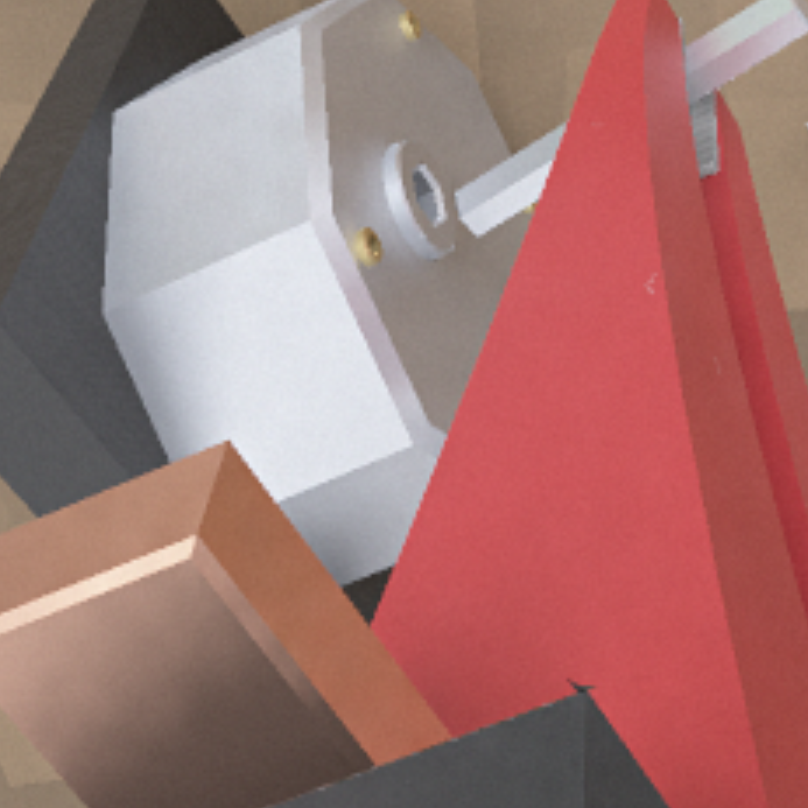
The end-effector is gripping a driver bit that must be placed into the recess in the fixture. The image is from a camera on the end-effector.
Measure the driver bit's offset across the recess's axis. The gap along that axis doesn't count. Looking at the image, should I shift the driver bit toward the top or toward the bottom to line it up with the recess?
Shift it toward the top of the image.
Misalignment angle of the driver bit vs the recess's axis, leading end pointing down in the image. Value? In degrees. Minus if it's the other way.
7
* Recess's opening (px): (429, 194)
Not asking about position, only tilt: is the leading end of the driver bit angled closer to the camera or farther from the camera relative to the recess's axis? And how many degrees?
Farther, 5°
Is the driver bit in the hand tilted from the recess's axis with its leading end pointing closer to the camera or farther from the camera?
Farther
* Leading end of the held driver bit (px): (469, 213)
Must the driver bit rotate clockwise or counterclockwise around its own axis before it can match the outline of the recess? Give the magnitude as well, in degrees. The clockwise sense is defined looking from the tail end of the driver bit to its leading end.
Can't tell exactly from this view: somewhere between 19° clockwise and 10° counterclockwise. I'd look again from closer, or from another side.
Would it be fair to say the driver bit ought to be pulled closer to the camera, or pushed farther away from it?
pushed
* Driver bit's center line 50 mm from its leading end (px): (787, 14)
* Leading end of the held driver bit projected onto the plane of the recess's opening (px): (424, 233)
